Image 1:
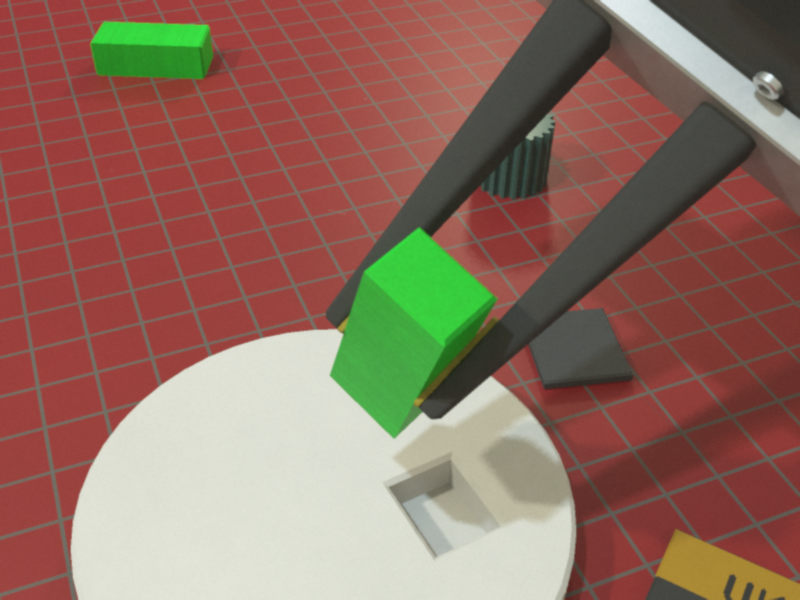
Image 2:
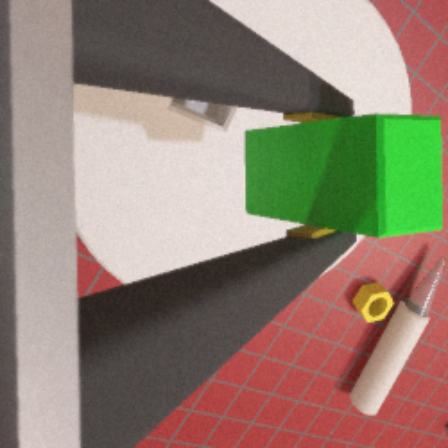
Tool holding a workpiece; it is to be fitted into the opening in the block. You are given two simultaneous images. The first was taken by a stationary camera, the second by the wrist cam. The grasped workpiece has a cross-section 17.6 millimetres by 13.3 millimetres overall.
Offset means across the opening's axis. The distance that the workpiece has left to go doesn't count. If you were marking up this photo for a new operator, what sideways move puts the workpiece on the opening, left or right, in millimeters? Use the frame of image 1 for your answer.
Right, 13 mm

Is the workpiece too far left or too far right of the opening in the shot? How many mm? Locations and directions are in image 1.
Left, 13 mm

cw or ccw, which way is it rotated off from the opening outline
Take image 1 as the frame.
ccw

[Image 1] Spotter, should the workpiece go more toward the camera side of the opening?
Yes

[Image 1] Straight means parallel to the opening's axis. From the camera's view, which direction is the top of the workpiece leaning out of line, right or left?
Right

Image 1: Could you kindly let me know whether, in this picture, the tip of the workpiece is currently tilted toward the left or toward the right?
The tip is tilted toward the left.

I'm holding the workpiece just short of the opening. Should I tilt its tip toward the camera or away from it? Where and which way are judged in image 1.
Toward the camera.

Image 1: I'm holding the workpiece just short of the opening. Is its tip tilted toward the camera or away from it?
Away from the camera.

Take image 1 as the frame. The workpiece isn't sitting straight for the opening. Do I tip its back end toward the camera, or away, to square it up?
Away
